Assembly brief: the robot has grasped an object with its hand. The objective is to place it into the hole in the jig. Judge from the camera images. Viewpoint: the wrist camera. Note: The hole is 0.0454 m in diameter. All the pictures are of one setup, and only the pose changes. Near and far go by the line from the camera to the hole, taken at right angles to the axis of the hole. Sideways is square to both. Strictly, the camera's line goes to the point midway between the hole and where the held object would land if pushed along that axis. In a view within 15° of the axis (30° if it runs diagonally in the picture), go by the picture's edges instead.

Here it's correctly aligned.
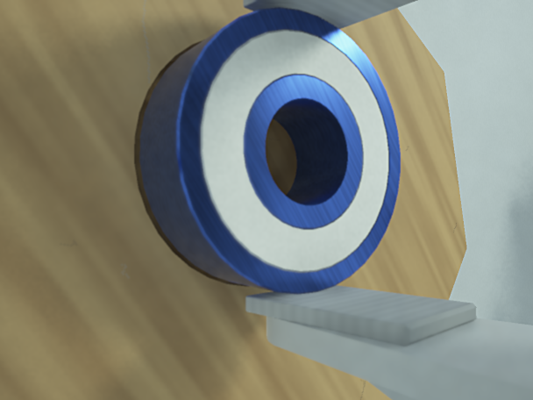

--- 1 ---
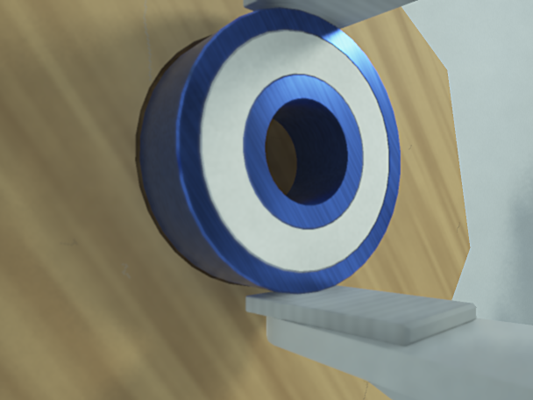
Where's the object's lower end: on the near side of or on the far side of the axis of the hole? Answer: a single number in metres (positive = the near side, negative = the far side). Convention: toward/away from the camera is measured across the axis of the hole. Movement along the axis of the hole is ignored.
-0.0002

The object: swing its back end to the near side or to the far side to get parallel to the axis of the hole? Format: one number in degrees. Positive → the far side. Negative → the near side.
0
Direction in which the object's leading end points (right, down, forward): [-0.58, 0.01, 0.81]

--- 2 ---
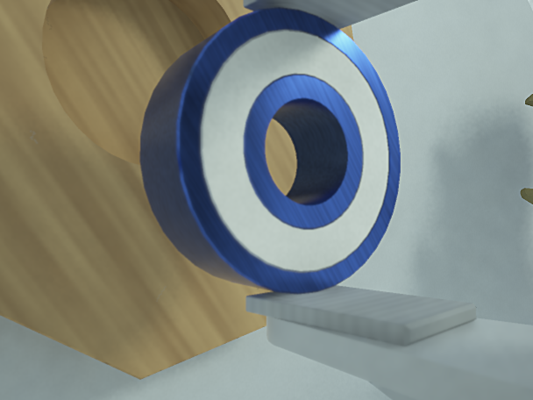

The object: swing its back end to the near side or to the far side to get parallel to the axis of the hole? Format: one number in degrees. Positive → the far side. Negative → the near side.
0
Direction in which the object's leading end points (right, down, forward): [-0.59, 0.01, 0.81]

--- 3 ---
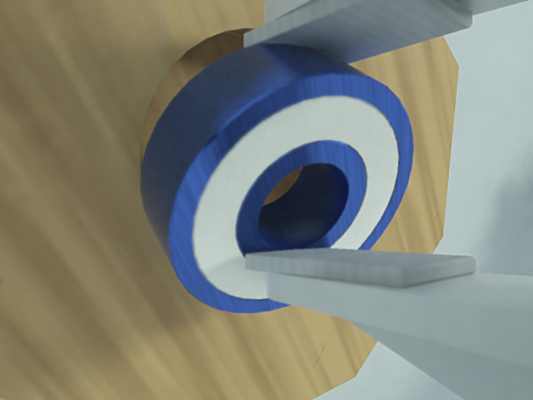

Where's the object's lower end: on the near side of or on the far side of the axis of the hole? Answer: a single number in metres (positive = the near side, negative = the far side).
0.0022
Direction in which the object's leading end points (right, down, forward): [-0.48, -0.55, 0.68]

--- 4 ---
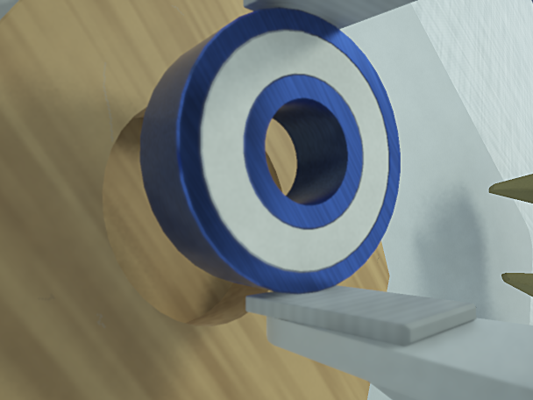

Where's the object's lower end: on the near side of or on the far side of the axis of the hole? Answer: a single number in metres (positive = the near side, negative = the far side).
-0.0021

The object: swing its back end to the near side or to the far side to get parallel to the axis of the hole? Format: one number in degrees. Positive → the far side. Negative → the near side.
14
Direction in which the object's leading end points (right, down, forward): [-0.59, 0.01, 0.81]

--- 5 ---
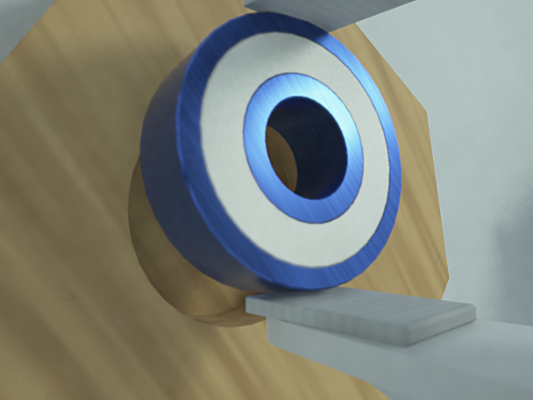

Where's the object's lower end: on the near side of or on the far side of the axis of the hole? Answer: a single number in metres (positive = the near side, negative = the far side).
0.0004

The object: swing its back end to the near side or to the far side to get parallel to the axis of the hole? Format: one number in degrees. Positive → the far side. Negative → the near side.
-1
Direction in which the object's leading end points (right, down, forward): [-0.58, 0.15, 0.80]

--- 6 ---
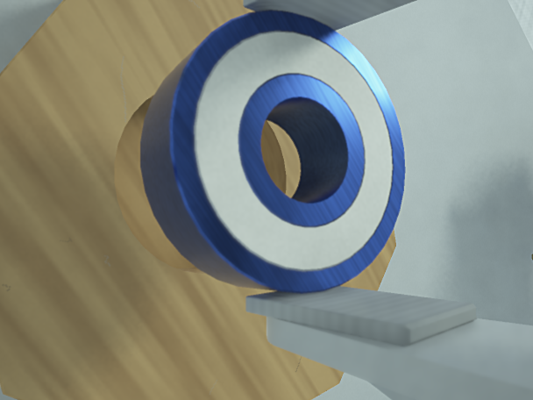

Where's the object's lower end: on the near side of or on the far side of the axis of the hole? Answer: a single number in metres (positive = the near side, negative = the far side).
0.0049

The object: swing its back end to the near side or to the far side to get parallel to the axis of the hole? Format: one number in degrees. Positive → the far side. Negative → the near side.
3
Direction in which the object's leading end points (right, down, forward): [-0.53, 0.09, 0.84]

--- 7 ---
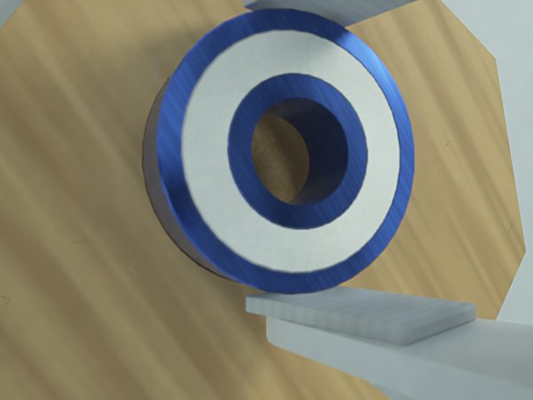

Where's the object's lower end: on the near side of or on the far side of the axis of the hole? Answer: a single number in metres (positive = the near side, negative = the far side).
0.0004

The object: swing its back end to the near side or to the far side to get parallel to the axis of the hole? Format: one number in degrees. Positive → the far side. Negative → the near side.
0
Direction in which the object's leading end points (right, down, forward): [-0.40, 0.01, 0.92]
